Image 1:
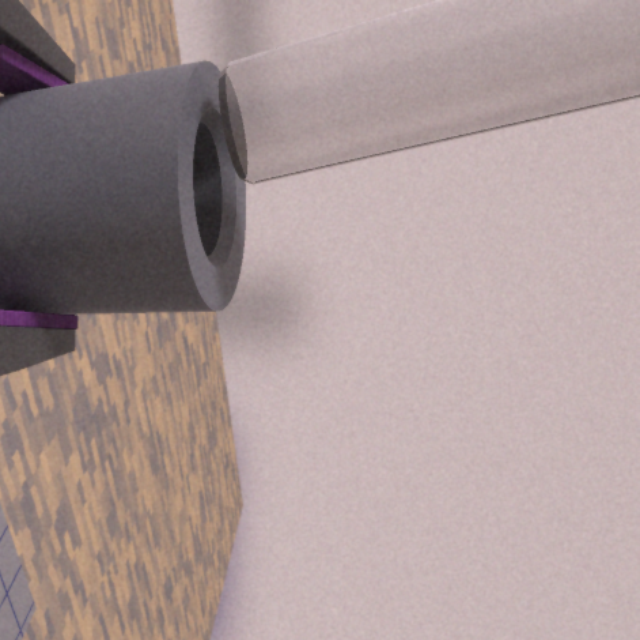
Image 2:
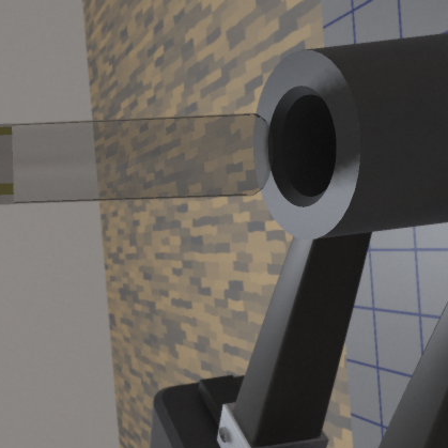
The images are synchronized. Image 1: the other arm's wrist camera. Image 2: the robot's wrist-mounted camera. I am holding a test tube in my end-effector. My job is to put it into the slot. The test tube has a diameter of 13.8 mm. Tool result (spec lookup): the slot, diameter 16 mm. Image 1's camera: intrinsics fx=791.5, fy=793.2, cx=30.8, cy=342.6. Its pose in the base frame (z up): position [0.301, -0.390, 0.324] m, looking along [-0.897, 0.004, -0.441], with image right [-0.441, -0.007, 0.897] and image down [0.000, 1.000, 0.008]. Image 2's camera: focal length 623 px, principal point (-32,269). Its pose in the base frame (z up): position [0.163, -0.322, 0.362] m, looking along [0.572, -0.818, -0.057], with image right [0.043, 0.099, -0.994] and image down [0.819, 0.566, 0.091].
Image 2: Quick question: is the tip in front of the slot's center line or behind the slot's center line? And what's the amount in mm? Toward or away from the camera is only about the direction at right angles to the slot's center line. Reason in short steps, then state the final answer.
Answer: Image 2: tip at (257,154), slot at (299,147)
Image 1: tip at (233,126), slot at (216,188)
Let g be the gap along the axis, d the offset away from image 2's camera, and s the offset downward in image 2
s ≈ 0.4 mm
In image 2 it looks 6.2 mm out along the axis: 0.87 g + 0.5 d = 6.2
In image 1 it looks -6.8 mm across the axis (down is positive): -0.96 d + 0.29 s = -6.8
Solving: g = 3.0 mm, d = 7.2 mm
=> 7.2 mm behind
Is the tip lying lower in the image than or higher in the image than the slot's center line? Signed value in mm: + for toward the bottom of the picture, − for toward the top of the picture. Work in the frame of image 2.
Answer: +0.4
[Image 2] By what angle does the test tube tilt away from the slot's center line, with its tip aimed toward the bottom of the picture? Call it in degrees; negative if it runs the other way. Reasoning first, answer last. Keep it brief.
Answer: Tip at (257,154)
30 mm back along its center line: (79,161)
If it were straight, that would be at (83,175)
The difference has a component of 14.8 px toward the top of the picture
At about 5.92 px/mm, that's 14.8 / 5.92 = 2.5 mm
Its rear end leans asin(2.5 / 30) = 5° that way, so its tip points toward the bottom of the picture
=> +5
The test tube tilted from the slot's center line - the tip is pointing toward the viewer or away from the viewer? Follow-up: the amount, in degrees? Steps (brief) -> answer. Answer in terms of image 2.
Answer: If it were straight, the test tube would be seen about 63° from end-on
It's seen about 69° from end-on
Its rear end leans 69 - 63 = 6° away from the viewer, so its tip points toward the viewer
=> 6° toward
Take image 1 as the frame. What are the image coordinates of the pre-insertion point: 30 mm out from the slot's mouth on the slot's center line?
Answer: (508,161)
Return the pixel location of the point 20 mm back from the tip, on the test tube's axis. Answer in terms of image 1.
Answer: (427,75)
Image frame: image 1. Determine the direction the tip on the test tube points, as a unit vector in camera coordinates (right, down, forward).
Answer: [-0.88, 0.13, 0.46]
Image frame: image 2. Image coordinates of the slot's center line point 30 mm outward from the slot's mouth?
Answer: (111,170)
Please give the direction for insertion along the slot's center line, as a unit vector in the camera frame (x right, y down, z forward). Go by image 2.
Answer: [0.99, -0.12, 0.02]
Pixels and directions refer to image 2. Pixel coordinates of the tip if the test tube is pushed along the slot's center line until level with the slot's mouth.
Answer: (275,152)
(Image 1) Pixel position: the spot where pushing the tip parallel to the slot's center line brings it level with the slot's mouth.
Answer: (207,129)
